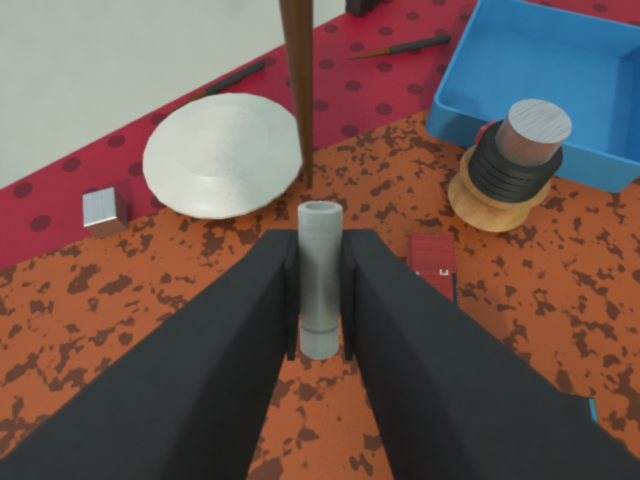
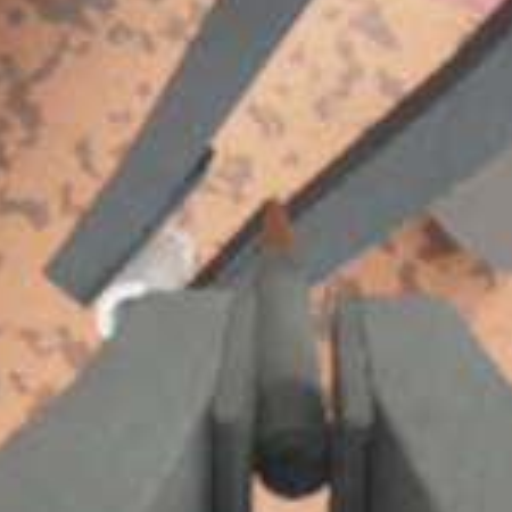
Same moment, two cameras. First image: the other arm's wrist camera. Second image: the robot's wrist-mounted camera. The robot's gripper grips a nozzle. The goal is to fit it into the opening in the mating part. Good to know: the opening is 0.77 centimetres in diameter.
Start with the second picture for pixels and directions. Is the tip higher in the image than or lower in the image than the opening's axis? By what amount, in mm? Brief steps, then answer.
Tip at [274, 197], opening at [133, 320]
Gap along the axis ≈ 10.6 mm
Pushed straight in, it lands at [276, 183]
Its miss has a component of 138.9 px up in the image
Scale that way ≈ 6.7 px/mm
Offset = 138.9 / 6.7 = 20.7 mm
Answer: 20.7 mm higher

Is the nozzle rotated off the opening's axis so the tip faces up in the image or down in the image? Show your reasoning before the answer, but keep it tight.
Tip at [274, 197]
50 mm back along its center line: [283, 325]
If it were straight, that would be at [264, 298]
The difference has a component of 26.8 px down in the image
At about 9.87 px/mm, that's 26.8 / 9.87 = 2.7 mm
Its rear end leans asin(2.7 / 50) = 3° that way, so its tip points up in the image
Answer: Up

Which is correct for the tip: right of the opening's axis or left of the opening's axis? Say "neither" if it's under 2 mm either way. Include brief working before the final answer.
Tip at [274, 197], opening at [133, 320]
Gap along the axis ≈ 10.6 mm
Pushed straight in, it lands at [276, 183]
Its miss has a component of 143.7 px right
Scale that way ≈ 6.86 px/mm
Offset = 143.7 / 6.86 = 20.9 mm
Answer: Right

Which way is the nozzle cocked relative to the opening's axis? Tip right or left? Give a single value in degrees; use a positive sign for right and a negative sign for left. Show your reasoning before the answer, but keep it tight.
Tip at [274, 197]
50 mm back along its center line: [283, 325]
If it were straight, that would be at [264, 298]
The difference has a component of 20.0 px right
At about 10.29 px/mm, that's 20.0 / 10.29 = 1.9 mm
Its rear end leans asin(1.9 / 50) = 2° that way, so its tip points left
Answer: -2
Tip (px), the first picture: [309, 188]
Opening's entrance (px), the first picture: [320, 206]
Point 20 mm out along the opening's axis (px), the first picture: [320, 122]
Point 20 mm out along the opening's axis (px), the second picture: [114, 363]
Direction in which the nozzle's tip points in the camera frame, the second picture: [0.01, -0.35, 0.93]
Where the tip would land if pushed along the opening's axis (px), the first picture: [309, 248]
